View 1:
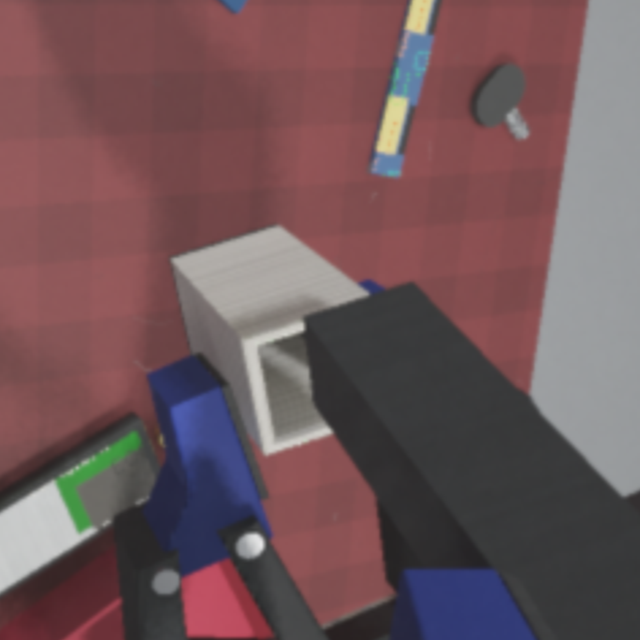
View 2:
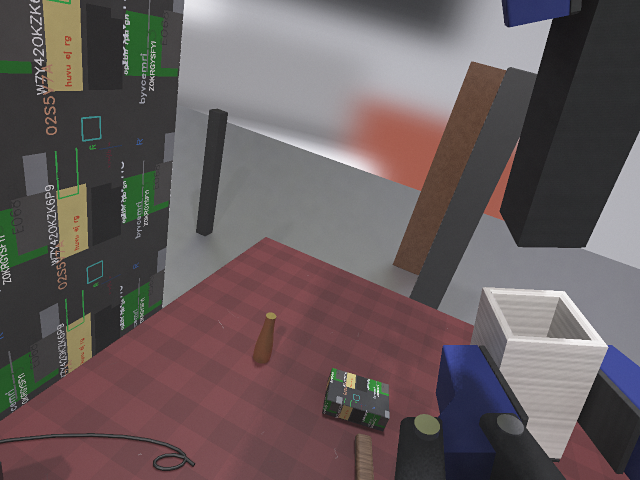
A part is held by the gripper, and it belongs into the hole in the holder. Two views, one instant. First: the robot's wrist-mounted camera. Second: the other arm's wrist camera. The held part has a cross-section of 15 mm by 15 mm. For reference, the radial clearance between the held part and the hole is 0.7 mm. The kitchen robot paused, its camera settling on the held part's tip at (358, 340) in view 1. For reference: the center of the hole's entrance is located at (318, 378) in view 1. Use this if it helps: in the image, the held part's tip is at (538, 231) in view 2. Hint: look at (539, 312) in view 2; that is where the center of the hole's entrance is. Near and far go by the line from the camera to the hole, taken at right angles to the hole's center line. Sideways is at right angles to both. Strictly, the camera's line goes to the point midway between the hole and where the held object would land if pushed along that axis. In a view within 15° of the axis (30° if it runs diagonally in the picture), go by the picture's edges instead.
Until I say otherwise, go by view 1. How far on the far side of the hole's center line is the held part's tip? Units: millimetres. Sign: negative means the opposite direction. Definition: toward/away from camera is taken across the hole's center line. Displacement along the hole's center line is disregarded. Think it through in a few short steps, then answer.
View 1: tip at (358, 340), hole at (318, 378)
View 2: tip at (538, 231), hole at (539, 312)
Let g be the gap along the axis, d the offset away from view 1's camera, and s the offset downward in view 1
s ≈ -7.6 mm
In view 1 it looks -0.1 mm out along the axis: 0.57 g + 0.82 d + 0.03 s = -0.1
In view 2 it looks 19.3 mm out along the axis: 0.84 g - 0.26 d - 0.47 s = 19.3
Solving: g = 15.4 mm, d = -10.6 mm
Final answer: -10.6
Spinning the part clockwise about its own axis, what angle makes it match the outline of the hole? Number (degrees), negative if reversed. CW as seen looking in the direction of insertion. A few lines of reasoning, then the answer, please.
Across its tip, its midline runs from (311, 355) to (404, 325)
Matched to the hole, that would run from (311, 354) to (404, 326)
So it's rolled about 1° counterclockwise
Final answer: 1
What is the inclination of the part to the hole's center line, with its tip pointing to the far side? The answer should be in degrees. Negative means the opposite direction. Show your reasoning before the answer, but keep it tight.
If it were straight, the part would be seen about 35° from end-on
It's seen about 43° from end-on
Its rear end leans 43 - 35 = 8° to the far side, so its tip points to the near side
Final answer: -8
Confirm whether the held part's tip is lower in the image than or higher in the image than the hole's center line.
Higher
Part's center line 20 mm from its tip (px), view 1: (432, 432)
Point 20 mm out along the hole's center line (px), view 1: (378, 439)
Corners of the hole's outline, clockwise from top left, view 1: (258, 347), (362, 314), (375, 408), (276, 440)
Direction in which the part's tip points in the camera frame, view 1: [-0.21, -0.54, 0.82]
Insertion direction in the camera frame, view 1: [-0.18, -0.38, 0.91]
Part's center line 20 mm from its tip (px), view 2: (565, 156)
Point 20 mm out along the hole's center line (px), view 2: (562, 237)
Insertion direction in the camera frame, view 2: [0.01, 0.89, 0.45]
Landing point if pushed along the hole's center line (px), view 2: (524, 283)
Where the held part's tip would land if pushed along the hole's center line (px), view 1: (311, 300)
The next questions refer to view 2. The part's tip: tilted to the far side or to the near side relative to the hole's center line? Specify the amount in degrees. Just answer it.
Far side, 10 deg
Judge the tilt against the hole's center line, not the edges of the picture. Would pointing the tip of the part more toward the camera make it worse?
No
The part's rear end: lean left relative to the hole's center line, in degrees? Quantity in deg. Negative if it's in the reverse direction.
-4
